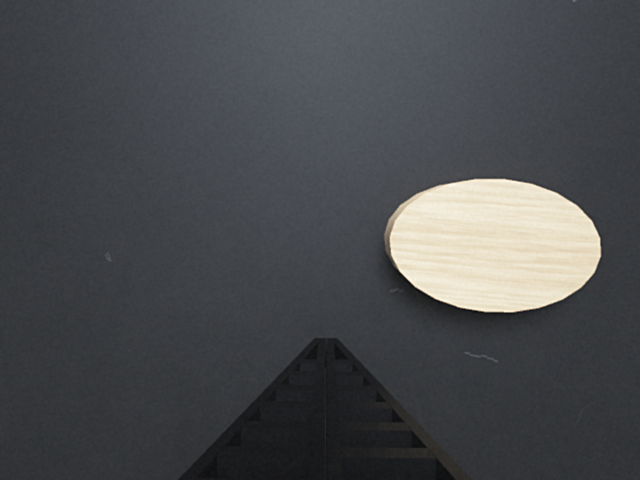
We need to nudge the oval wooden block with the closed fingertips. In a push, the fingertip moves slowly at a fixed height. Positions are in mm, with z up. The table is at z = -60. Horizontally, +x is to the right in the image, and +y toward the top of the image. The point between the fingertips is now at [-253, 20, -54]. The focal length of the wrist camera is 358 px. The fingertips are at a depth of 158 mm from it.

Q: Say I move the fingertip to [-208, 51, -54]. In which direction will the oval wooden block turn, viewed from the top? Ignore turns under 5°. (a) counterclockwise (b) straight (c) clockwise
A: b

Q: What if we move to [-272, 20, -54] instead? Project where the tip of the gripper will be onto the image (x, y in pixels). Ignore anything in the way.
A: [283, 344]

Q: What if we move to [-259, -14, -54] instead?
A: [314, 415]
